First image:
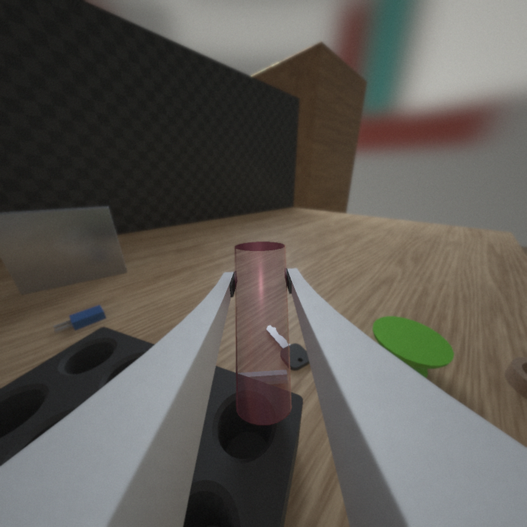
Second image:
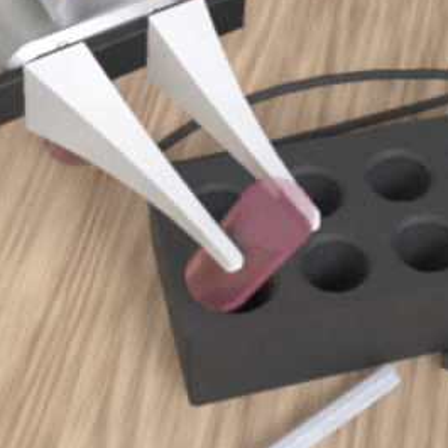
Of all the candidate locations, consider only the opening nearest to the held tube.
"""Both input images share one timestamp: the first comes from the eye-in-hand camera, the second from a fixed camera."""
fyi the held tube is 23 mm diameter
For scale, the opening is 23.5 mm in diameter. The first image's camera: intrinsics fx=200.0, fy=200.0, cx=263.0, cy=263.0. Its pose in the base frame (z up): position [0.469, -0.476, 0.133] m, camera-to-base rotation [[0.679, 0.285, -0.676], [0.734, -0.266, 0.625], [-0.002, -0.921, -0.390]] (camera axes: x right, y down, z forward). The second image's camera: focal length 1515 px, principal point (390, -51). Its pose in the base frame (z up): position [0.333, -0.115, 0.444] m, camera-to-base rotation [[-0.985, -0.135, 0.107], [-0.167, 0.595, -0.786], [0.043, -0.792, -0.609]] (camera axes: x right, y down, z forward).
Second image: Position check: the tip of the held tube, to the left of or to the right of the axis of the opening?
left
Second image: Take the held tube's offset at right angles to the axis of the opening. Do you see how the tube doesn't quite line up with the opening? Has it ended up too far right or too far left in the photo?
It's ended up too far left.
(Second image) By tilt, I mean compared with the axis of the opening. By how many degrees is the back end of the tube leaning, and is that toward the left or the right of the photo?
16°, toward the right.
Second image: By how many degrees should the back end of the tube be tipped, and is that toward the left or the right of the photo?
16°, toward the left.
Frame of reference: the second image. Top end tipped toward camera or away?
toward
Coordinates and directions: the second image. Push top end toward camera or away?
away
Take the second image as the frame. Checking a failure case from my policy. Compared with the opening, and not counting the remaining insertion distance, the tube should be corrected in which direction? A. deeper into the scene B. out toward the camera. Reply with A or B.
A
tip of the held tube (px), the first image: (264, 408)
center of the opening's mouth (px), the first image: (244, 421)
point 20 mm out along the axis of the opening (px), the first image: (242, 390)
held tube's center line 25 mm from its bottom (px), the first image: (262, 346)
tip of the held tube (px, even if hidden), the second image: (218, 278)
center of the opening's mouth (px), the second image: (239, 282)
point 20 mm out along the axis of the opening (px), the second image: (238, 242)
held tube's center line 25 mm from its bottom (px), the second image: (238, 256)
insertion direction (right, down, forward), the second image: [-0.04, 0.79, 0.61]
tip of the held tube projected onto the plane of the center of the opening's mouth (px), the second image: (219, 294)
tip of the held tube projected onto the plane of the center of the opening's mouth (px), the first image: (264, 420)
